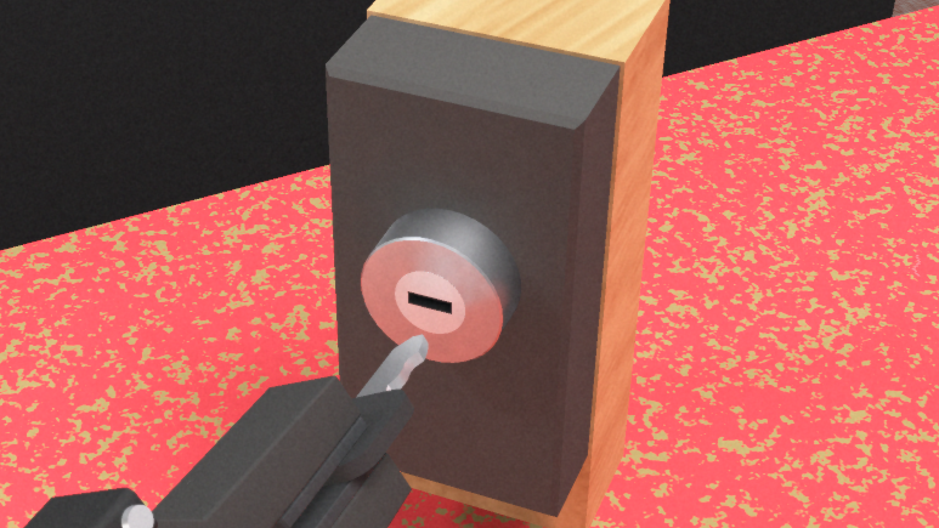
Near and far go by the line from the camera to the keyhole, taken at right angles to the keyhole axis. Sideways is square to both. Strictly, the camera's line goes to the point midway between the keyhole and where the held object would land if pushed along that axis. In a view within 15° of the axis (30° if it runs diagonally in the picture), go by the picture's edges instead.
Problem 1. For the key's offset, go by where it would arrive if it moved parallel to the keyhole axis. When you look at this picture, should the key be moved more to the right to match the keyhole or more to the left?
left
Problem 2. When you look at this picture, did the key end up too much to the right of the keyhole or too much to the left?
right
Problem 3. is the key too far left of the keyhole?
no
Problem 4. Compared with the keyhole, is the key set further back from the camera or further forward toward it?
Further back
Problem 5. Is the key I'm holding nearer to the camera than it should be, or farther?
It's farther than it should be.
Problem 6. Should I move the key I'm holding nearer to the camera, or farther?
I should move it nearer.
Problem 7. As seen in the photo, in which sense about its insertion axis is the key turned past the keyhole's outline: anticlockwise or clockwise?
anticlockwise
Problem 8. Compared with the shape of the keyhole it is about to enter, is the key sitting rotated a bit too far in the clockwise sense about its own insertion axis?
No
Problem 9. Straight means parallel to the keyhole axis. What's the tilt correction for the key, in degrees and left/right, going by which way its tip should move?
2.9° left
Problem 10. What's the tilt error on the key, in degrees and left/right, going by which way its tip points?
2.9° right
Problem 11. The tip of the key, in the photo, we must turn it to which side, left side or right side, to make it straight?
left
